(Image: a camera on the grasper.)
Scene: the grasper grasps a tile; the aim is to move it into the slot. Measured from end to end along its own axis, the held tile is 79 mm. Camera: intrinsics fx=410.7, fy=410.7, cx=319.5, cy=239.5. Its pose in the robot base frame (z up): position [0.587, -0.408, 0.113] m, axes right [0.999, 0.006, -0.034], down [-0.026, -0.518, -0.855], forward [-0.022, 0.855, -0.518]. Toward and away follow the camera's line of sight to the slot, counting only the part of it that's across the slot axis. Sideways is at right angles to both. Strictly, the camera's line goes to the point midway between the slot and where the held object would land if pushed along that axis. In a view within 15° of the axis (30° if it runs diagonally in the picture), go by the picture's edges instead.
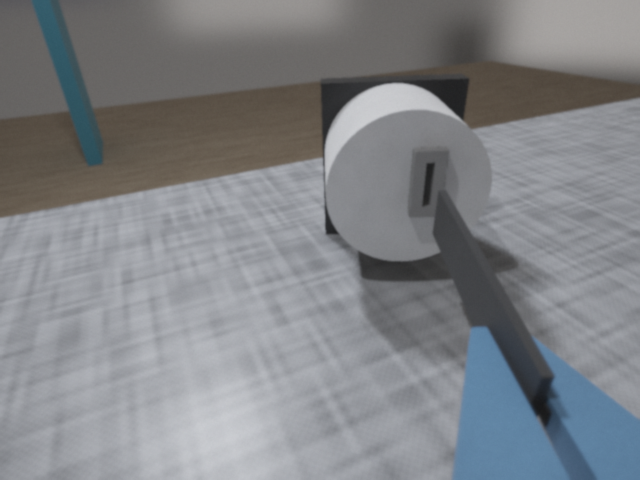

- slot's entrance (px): x=428, y=185
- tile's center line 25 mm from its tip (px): x=459, y=252
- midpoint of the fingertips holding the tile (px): x=493, y=331
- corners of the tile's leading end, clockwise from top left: x=438, y=189, x=445, y=189, x=439, y=233, x=432, y=233
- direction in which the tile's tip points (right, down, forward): [-0.01, -0.56, 0.83]
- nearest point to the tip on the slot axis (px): x=439, y=206
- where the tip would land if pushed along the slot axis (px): x=427, y=191

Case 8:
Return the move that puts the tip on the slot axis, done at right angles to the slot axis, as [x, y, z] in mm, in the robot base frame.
[0.0, 0.0, 2.5]

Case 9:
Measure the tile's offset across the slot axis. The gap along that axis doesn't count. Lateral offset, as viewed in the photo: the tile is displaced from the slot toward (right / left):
Left

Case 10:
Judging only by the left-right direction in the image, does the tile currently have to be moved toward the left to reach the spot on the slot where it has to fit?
No

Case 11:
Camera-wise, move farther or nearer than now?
Nearer

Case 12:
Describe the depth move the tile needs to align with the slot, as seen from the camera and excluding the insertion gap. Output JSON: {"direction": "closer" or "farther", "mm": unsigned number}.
{"direction": "closer", "mm": 2.1}

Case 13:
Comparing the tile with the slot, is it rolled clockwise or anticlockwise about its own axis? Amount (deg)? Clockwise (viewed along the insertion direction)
0 degrees

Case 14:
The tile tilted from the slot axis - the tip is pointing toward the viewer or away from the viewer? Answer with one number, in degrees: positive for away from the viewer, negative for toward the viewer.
-3

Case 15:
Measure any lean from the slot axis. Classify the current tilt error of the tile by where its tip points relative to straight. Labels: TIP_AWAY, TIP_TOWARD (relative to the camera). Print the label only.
TIP_TOWARD
